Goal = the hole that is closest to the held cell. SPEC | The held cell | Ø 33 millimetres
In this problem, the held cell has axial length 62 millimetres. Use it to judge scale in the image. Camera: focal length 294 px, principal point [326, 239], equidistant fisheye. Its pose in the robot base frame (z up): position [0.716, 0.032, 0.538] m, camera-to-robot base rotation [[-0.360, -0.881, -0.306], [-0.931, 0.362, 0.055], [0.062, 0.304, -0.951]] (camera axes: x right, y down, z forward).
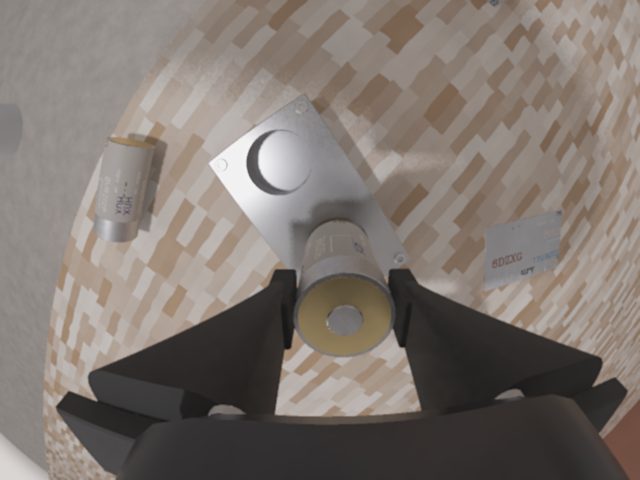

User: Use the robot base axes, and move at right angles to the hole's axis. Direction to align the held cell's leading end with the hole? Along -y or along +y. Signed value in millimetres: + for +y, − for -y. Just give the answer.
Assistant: -0.6
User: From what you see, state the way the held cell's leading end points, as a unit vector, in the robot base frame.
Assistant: [-0.02, -0.06, -1.00]
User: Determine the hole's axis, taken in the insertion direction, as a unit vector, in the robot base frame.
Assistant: [0.00, 0.00, -1.00]
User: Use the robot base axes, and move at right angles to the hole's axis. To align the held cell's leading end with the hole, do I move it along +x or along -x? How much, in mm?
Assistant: -x, 0.9 mm
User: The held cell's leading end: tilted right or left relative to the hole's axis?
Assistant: right
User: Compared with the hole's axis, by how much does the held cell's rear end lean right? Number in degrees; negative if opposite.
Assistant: -3.5
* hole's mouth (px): [338, 247]
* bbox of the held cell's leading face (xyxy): [305, 220, 370, 281]
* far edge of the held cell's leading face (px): [346, 280]
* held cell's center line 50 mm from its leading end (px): [343, 302]
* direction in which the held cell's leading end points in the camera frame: [0.00, -0.31, 0.95]
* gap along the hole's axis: 8.4 mm
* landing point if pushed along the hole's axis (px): [336, 246]
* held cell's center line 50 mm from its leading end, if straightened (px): [352, 301]
